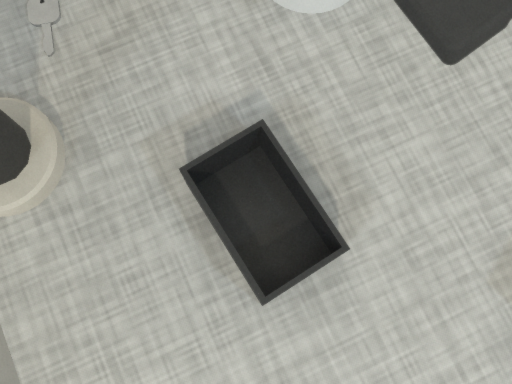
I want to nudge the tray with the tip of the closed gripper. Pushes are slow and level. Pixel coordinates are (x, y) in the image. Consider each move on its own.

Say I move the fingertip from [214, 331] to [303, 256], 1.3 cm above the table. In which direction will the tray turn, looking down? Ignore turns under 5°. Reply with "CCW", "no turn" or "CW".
CCW

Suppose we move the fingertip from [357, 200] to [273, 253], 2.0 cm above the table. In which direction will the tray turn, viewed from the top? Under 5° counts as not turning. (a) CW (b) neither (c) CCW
a

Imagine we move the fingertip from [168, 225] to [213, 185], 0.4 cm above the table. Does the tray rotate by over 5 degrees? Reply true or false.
true

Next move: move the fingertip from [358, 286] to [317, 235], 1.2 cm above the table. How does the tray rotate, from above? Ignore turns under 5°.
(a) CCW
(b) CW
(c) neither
a

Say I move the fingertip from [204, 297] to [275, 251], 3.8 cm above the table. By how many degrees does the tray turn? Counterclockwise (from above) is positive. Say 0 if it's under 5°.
26

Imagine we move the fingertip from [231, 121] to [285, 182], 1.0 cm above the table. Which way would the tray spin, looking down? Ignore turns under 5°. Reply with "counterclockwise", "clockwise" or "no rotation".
clockwise
